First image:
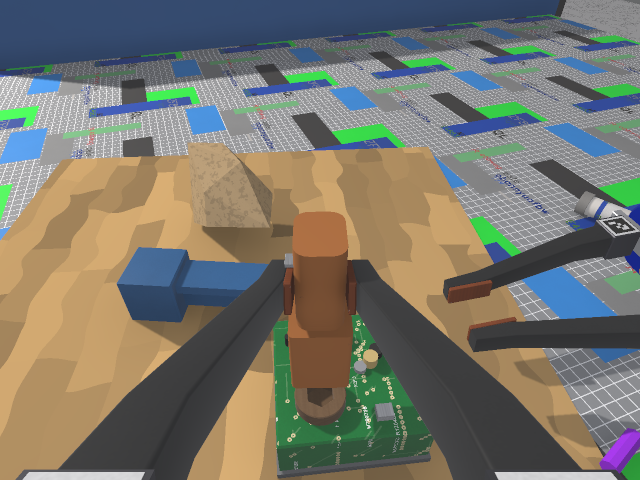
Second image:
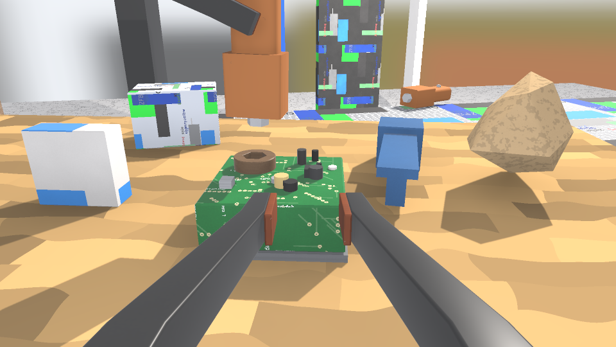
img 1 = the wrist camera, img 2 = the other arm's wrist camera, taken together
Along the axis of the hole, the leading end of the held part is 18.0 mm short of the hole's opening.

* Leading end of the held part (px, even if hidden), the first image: (319, 365)
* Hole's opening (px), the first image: (320, 393)
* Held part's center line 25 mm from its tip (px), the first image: (319, 328)
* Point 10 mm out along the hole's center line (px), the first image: (320, 381)
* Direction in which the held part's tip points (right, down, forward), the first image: [0.00, 0.78, 0.63]
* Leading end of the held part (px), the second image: (258, 124)
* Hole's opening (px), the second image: (254, 155)
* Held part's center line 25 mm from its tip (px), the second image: (257, 78)
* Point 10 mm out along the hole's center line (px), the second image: (253, 138)
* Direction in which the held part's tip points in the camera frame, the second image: [-0.02, 0.93, 0.36]
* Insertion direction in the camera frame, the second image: [0.00, 0.93, 0.36]
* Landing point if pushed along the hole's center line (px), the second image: (259, 155)
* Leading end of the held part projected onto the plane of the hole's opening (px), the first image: (319, 387)
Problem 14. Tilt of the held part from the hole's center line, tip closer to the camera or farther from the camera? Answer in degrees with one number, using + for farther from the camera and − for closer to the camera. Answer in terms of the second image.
0
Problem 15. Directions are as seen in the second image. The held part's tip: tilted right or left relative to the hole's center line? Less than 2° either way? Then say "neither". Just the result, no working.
neither
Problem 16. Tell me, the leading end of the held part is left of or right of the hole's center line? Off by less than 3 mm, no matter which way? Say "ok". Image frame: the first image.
ok
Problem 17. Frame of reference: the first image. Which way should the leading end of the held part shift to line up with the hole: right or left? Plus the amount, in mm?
0.3 mm right
